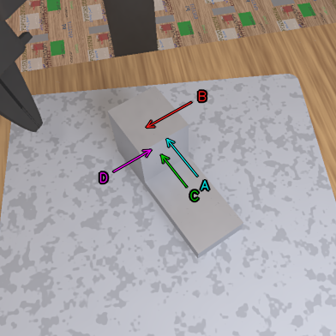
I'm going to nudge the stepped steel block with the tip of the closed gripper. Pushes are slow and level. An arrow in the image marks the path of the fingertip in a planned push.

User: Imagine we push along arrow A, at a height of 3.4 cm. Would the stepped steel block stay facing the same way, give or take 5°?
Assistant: No.

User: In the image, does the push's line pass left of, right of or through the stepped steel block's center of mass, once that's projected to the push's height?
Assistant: Right of it

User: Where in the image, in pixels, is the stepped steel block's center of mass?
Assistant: [161, 155]

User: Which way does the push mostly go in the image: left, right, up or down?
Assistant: up
